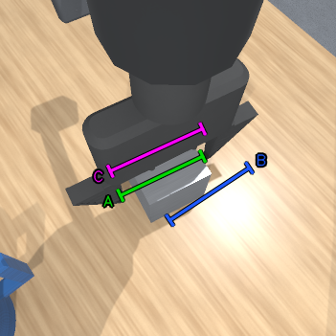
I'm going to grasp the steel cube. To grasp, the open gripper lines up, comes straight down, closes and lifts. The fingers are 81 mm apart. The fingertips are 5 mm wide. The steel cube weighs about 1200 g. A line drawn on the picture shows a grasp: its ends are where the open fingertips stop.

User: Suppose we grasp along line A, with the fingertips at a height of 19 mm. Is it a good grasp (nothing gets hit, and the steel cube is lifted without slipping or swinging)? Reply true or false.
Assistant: true
